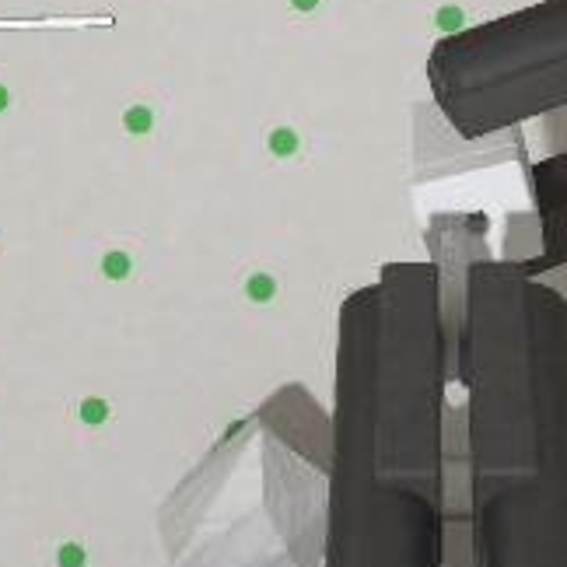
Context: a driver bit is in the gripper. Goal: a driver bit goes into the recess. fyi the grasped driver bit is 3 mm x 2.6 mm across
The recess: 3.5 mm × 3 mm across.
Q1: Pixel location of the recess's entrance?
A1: x=478, y=223

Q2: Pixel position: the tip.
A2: x=451, y=240

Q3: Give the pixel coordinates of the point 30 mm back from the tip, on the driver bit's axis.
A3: x=454, y=362

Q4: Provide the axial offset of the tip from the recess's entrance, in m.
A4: 0.0021 m

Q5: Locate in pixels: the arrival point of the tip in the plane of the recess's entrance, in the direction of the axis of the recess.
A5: x=450, y=231

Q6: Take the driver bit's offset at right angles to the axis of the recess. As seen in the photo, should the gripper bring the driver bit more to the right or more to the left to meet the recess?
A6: It should bring it more to the right.

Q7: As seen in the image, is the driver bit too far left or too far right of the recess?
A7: Too far left

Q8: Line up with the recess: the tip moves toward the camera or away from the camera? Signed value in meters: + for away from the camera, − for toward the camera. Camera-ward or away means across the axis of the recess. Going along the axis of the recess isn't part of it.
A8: -0.0008

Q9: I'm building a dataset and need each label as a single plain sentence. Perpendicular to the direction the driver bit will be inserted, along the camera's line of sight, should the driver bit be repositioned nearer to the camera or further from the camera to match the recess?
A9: It should be repositioned nearer to the camera.

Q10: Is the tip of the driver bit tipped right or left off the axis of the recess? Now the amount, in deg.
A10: right, 0.4°

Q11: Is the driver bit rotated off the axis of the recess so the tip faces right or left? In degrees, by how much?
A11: right, 0.4°

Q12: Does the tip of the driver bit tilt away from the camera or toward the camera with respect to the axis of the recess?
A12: away

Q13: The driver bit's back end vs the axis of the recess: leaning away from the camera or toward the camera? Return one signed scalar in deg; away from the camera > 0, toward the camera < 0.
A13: -6.5

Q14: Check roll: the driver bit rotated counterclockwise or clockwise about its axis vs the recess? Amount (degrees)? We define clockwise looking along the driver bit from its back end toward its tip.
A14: Hard to tell from this view: probably between 21.0° clockwise and 14.0° counterclockwise. A closer look or another angle would help.
